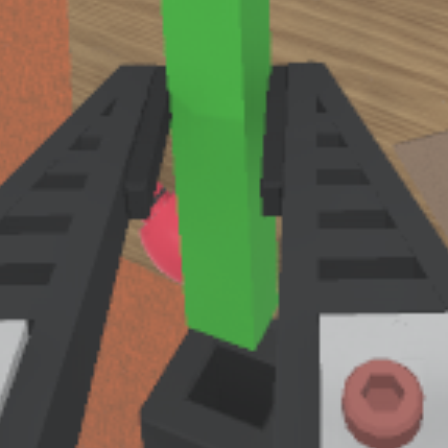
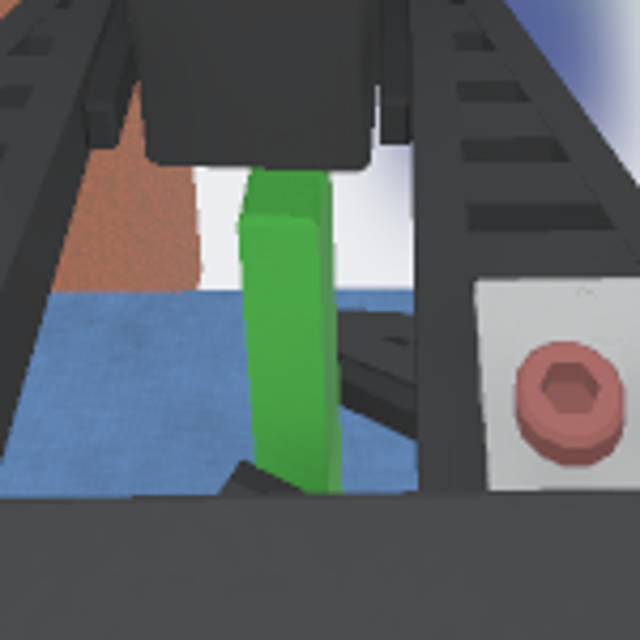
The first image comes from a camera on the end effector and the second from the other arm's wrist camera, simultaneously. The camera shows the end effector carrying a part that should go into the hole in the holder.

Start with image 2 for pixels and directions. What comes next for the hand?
It's lined up and straight, so guide it straight in.
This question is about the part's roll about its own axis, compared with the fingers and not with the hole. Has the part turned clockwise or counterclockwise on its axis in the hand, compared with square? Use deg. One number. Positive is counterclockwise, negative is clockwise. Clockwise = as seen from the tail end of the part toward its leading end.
-23
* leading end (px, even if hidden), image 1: (233,319)
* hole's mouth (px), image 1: (238,381)
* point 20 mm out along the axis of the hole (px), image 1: (232,275)
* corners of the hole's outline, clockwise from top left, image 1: (217,341), (288,368), (261,425), (186,395)
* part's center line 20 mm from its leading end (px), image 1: (227,204)
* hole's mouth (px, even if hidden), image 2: (275,77)
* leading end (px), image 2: (285,177)
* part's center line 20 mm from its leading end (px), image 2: (293,323)
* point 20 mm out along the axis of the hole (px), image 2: (284,235)
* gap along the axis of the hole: 12.4 mm
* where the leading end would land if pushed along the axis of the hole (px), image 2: (280,76)
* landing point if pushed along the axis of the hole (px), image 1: (236,383)
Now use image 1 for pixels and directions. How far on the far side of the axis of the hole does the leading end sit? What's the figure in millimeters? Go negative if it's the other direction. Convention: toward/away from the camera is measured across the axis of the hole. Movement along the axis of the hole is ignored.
-0.3
